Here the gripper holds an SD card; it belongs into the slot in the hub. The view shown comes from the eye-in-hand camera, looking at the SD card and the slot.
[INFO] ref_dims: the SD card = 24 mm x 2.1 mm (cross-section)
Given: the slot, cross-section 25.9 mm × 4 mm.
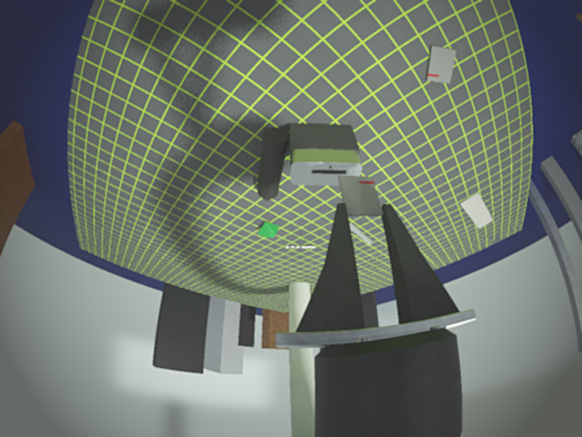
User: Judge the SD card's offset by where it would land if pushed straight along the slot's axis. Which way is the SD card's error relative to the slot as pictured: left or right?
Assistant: Right
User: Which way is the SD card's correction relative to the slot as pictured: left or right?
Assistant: Left
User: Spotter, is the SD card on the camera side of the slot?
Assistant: Yes
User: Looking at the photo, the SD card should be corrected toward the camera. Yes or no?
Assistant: No
